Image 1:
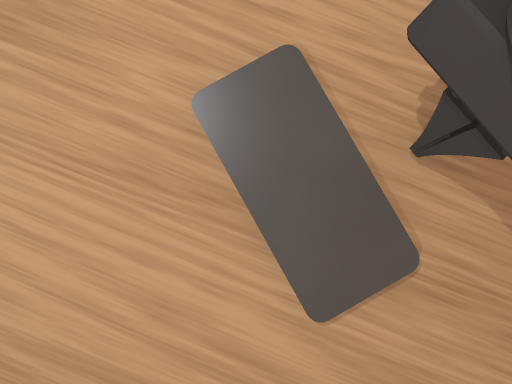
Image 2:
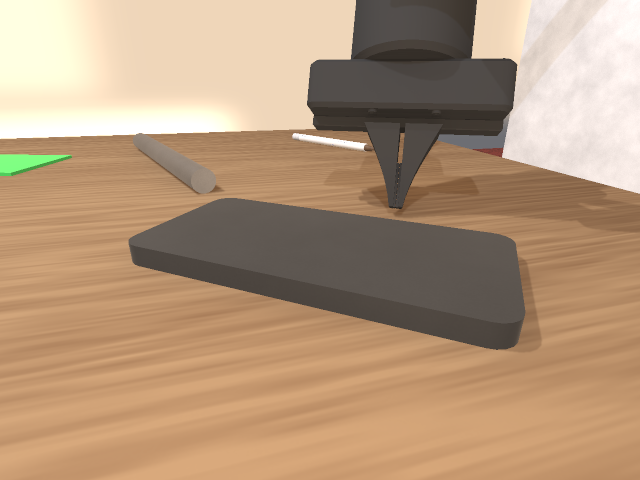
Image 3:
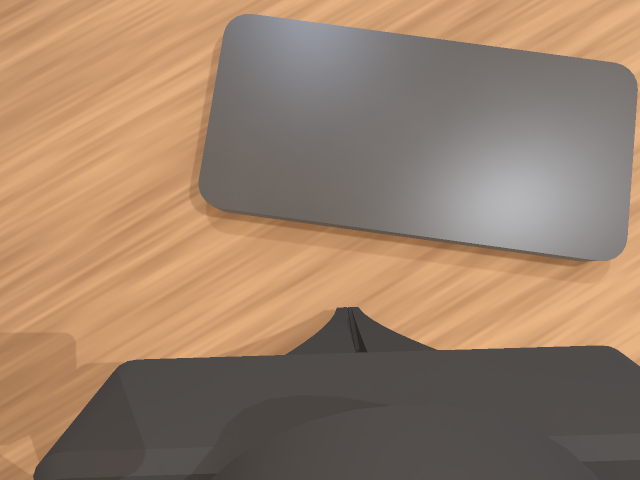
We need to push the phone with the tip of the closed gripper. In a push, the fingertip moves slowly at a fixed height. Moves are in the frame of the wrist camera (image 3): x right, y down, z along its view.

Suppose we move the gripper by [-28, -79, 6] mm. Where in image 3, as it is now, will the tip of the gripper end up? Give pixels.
[273, 108]

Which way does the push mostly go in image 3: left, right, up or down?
up

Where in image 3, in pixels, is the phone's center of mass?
[417, 138]

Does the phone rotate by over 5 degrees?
Yes

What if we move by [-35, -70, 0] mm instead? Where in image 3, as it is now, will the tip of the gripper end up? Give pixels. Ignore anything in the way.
[252, 125]
